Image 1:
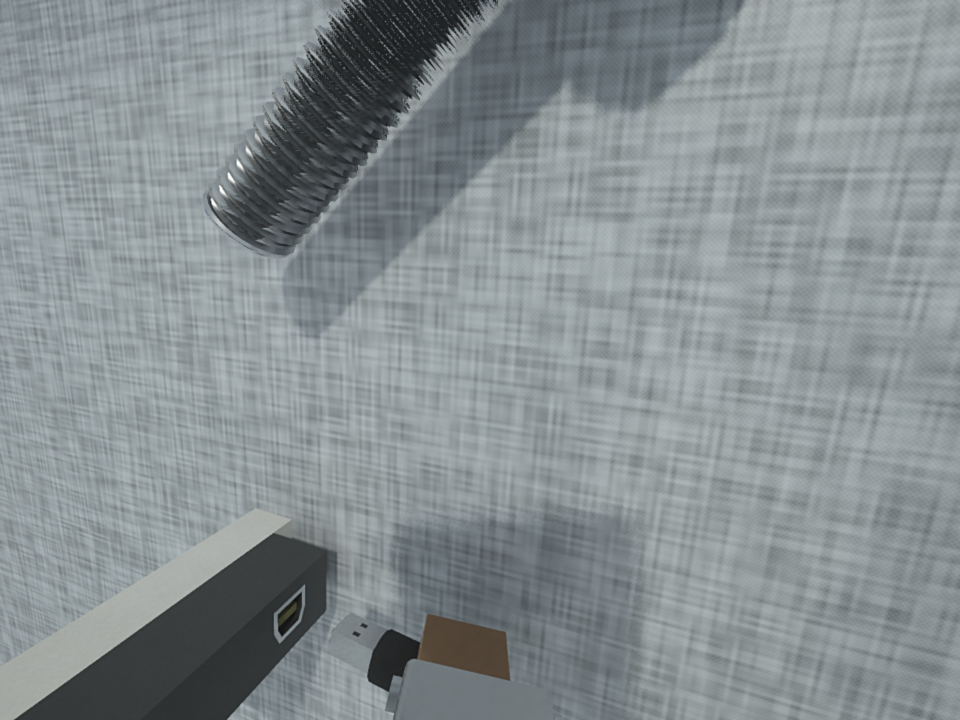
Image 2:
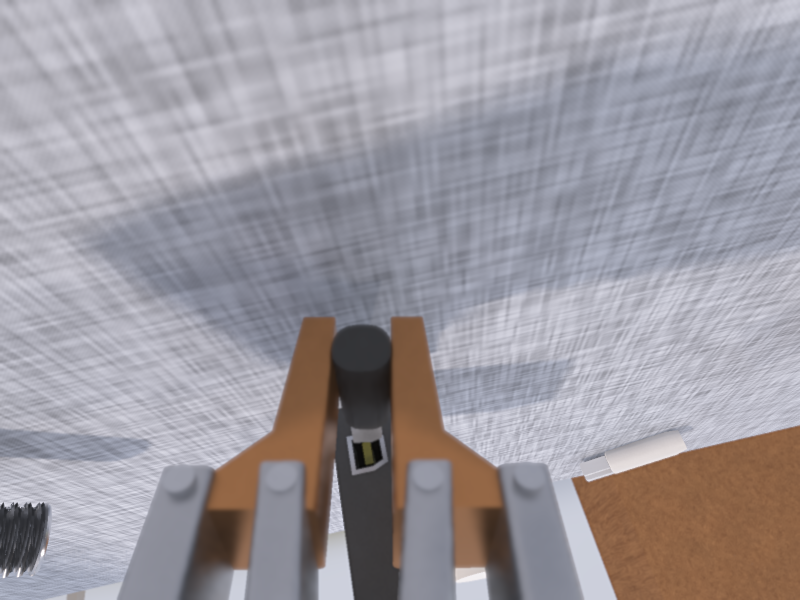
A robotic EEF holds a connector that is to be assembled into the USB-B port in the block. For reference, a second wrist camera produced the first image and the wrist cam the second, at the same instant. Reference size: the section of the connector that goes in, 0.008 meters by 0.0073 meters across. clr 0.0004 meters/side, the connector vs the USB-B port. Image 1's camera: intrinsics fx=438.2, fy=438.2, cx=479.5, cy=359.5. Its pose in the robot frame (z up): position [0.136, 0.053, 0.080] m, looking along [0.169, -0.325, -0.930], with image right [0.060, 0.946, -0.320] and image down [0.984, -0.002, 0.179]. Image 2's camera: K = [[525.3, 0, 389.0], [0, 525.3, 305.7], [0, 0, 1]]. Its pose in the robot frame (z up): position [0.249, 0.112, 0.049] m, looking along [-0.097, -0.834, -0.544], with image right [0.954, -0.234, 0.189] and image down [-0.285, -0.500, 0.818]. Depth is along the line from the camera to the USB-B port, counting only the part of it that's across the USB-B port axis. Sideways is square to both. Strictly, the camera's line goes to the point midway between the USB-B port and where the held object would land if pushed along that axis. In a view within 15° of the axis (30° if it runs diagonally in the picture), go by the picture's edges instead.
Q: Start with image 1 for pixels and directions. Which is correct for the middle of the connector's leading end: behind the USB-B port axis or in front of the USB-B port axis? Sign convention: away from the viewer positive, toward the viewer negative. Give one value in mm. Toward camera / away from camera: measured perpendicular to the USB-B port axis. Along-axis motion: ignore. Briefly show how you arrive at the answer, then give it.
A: Image 1: leading end at (338, 633), USB-B port at (290, 615)
Image 2: leading end at (367, 427), USB-B port at (367, 451)
Let g be the gap along the axis, d the offset away from image 1's camera, and s the offset downward in image 1
s ≈ -0.1 mm
In image 1 it looks 13.0 mm out along the axis: 0.87 g + 0.5 d = 13.0
In image 2 it looks 2.4 mm across the axis (right is positive): 0.87 d + 0.48 s = 2.4
Solving: g = 13.3 mm, d = 2.8 mm
=> 2.8
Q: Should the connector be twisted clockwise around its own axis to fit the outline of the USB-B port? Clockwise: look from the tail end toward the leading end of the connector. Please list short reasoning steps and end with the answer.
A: Across its leading end, its midline runs from (335, 647) to (341, 620)
Matched to the USB-B port, that would run from (337, 645) to (339, 622)
So it's rolled about 10° clockwise
=> No
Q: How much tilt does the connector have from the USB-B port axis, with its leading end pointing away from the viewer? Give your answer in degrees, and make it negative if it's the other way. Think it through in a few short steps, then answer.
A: If it were straight, the connector would be seen about 66° from end-on
It's seen about 69° from end-on
Its tail end leans 69 - 66 = 3° away from the viewer, so its leading end points toward the viewer
=> -3
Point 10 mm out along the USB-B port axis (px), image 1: (322, 628)
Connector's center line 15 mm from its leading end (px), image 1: (389, 659)
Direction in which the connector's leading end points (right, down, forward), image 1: [-0.93, -0.24, 0.28]
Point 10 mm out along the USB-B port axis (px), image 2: (363, 440)
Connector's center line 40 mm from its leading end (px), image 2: (362, 356)
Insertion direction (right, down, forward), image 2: [0.08, 0.54, 0.84]
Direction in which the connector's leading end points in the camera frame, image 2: [-0.01, 0.55, 0.84]
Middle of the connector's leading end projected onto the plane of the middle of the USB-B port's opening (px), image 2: (373, 443)
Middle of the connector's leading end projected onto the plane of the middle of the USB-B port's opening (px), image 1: (295, 616)
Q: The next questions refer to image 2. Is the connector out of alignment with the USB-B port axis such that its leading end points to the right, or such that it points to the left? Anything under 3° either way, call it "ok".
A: Left
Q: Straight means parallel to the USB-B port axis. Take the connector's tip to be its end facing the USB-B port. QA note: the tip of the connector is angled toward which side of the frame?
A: Left
